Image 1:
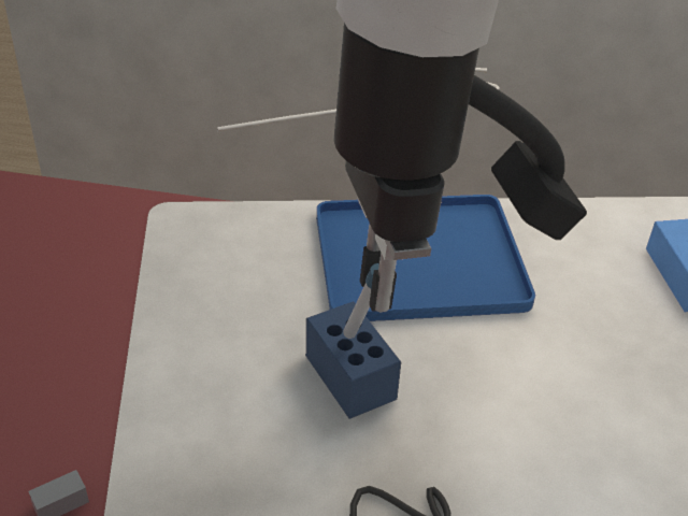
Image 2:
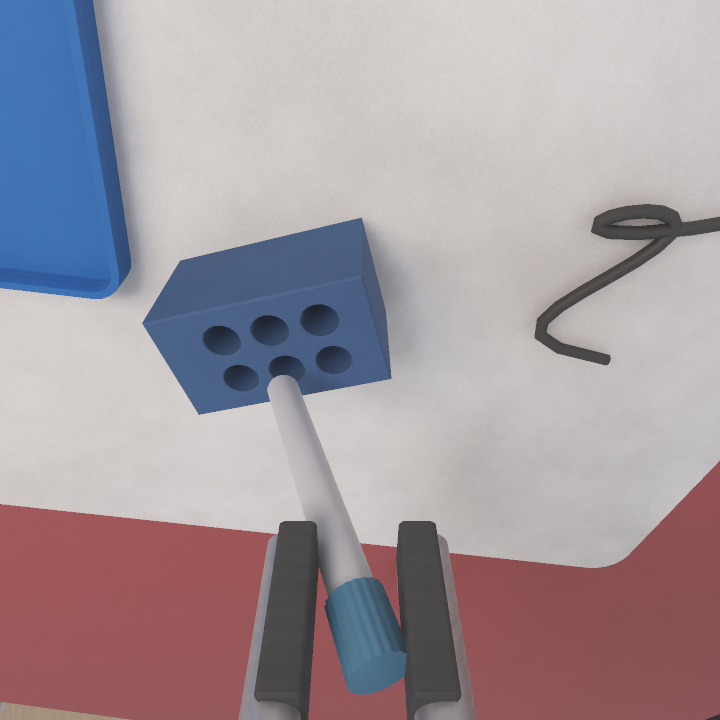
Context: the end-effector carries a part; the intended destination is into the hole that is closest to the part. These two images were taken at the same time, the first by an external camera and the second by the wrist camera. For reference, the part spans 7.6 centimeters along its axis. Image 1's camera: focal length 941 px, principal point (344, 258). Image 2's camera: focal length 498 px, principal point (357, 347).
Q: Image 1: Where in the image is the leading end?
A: (349, 333)
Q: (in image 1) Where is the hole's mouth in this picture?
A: (345, 344)
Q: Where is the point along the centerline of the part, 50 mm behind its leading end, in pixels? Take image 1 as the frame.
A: (368, 293)
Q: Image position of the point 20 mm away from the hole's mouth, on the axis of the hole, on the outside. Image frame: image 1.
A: (346, 322)
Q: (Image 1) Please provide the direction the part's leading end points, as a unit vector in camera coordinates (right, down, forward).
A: [-0.22, 0.52, 0.82]
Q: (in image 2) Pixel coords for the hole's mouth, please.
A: (287, 370)
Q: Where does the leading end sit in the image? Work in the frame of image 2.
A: (282, 386)
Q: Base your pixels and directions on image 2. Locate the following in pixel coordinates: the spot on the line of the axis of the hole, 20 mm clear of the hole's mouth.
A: (278, 420)
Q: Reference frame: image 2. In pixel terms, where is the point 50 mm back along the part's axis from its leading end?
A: (332, 532)
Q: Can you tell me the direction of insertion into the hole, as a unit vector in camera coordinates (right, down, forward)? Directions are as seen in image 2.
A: [0.00, -0.61, 0.80]
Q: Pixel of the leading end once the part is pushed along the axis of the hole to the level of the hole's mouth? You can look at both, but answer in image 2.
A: (286, 363)
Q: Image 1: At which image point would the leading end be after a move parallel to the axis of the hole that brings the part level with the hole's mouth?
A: (348, 343)
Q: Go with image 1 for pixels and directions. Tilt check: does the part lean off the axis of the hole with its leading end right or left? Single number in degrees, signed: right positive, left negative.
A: -11
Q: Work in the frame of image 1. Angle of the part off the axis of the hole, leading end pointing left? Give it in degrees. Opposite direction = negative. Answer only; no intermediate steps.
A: 11
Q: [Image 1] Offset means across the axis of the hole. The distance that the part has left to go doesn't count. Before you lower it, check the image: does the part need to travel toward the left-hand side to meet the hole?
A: Yes
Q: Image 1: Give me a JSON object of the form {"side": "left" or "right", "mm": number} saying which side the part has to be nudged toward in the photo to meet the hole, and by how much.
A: {"side": "left", "mm": 2.3}
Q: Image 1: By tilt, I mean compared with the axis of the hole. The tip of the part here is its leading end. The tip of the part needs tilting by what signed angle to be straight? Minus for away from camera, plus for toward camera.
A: +16°
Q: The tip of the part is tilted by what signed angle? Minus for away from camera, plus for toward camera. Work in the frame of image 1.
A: -16°
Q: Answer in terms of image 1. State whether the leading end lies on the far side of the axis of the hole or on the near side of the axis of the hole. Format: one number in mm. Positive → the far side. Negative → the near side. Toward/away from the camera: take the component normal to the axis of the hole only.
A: 0.7
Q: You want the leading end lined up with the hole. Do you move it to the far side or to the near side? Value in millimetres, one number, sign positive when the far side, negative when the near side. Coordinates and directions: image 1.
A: -0.7
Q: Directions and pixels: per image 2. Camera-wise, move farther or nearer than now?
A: Farther
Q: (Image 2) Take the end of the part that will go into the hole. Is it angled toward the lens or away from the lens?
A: Away from the lens
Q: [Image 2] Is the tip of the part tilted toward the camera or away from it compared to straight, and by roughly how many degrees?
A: Away from the camera, 10°
